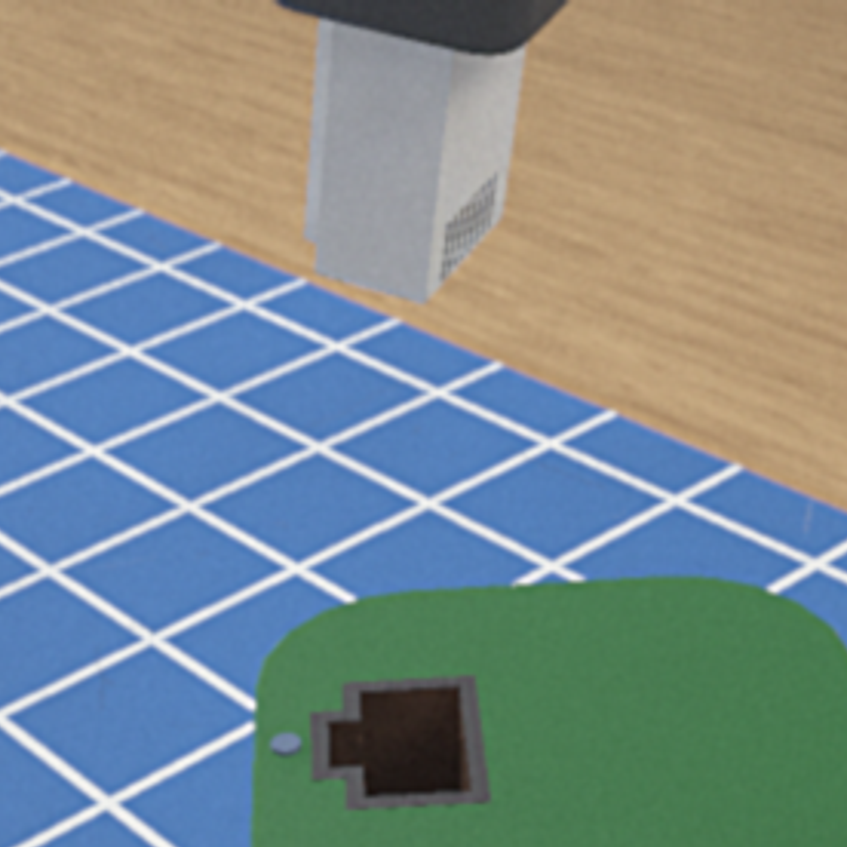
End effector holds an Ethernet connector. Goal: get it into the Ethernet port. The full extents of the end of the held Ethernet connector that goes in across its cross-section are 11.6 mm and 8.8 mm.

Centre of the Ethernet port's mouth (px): [413, 740]
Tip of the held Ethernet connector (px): [410, 247]
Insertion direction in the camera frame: [0.07, 0.80, 0.59]
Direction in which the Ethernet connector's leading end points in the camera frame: [-0.05, 0.75, 0.66]
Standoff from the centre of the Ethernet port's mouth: 34 mm
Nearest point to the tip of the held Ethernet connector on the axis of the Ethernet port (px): [393, 252]
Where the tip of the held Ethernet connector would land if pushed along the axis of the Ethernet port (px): [427, 735]

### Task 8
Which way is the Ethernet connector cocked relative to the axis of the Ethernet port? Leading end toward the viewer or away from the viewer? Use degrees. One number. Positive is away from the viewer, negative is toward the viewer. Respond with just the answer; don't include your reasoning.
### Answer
4.9

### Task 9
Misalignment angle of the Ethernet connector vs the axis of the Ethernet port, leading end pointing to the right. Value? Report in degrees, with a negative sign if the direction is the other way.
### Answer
-7.4

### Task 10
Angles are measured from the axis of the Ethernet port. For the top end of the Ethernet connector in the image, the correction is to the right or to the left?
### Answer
left

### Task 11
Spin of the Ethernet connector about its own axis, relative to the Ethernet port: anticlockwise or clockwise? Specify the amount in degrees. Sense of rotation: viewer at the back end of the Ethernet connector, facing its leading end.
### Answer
25.4° clockwise

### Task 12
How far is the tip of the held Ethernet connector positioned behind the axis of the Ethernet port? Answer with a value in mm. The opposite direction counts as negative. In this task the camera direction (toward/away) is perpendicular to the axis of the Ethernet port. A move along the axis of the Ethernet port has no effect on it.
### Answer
1
